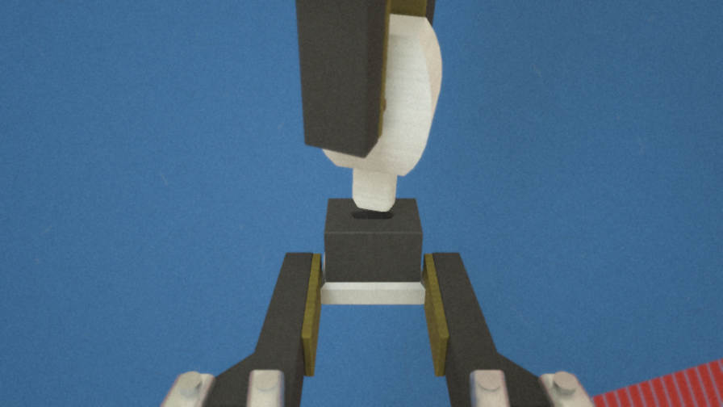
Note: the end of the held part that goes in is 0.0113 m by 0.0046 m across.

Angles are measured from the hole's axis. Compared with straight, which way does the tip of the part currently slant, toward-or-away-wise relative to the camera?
Away from the camera
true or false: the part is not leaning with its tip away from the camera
false
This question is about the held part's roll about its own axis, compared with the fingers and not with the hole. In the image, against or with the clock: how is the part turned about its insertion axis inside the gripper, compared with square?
against the clock
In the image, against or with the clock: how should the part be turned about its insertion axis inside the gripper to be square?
with the clock
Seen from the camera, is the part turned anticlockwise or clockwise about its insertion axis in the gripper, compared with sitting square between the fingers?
Anticlockwise
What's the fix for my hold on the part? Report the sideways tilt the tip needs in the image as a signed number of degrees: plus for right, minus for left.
2.2°
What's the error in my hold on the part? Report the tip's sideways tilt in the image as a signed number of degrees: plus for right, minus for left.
-2.2°
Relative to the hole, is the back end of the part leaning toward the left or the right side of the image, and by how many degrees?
Toward the right side, 2.2 degrees
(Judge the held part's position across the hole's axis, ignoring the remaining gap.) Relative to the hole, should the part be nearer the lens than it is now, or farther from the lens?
Farther
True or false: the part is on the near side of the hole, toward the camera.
True
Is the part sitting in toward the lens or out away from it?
in
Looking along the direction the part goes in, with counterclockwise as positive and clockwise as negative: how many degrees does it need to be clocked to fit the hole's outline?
12.8°
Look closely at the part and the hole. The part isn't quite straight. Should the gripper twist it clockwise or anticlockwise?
anticlockwise
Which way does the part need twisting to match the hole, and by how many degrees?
Counterclockwise, 12.8°
